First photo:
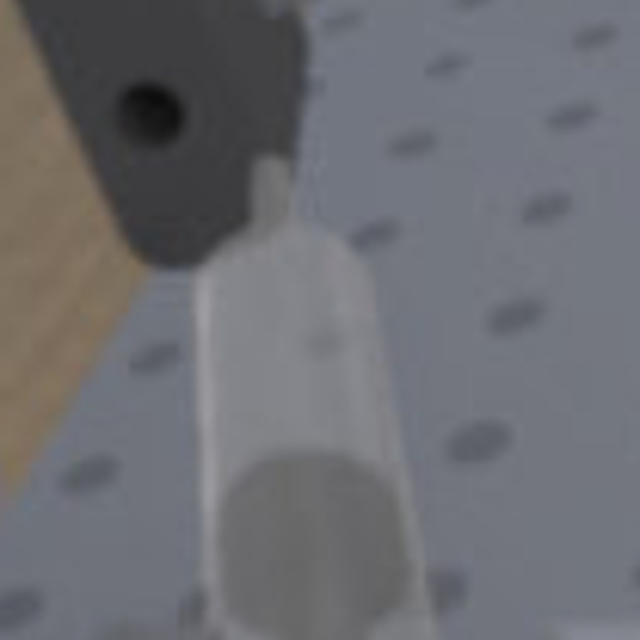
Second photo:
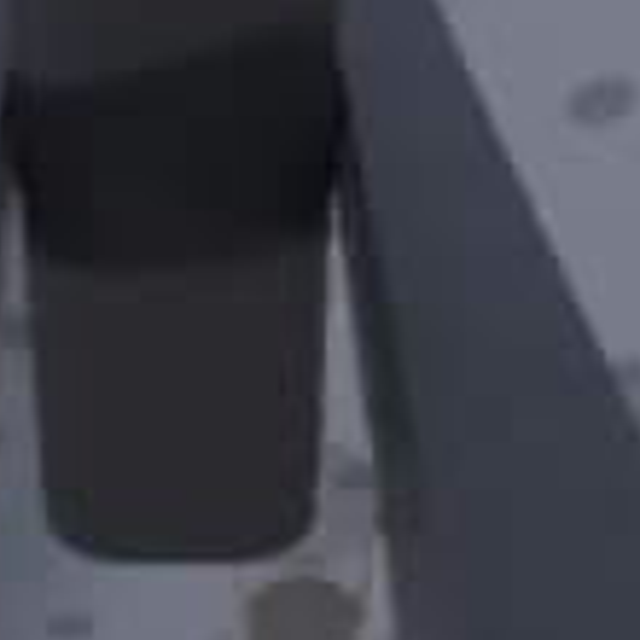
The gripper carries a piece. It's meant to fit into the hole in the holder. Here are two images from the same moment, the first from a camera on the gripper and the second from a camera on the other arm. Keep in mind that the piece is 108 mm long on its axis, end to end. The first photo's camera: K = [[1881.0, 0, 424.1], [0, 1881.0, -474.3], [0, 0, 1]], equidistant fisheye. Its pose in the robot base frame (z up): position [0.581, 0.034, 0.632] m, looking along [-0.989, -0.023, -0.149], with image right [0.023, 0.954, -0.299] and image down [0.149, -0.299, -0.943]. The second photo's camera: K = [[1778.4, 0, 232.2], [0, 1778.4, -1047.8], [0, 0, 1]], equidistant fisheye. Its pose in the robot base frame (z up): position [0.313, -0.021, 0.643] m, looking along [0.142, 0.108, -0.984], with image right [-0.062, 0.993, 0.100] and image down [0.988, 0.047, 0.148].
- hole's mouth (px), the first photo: (149, 115)
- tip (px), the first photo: (271, 169)
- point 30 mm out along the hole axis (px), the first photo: (104, 233)
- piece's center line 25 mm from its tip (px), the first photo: (287, 326)
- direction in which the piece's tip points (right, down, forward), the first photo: [-0.12, -0.17, 0.98]
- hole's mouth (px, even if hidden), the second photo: (166, 359)
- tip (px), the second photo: (306, 383)
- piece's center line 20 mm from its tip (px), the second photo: (305, 498)
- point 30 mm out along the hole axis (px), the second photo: (171, 592)
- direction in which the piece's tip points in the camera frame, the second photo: [-0.02, -0.98, -0.20]
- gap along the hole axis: 9 mm
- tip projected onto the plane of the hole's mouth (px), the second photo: (309, 301)
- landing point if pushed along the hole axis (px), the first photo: (276, 135)
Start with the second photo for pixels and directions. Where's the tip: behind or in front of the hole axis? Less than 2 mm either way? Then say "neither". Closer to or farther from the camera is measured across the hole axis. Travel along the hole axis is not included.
behind
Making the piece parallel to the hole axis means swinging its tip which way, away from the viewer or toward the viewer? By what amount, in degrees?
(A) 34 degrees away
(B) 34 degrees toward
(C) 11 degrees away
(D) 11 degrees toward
C
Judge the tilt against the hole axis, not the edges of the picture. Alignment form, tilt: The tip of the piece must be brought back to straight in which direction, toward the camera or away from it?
The tip must be brought back 11° away from the camera.
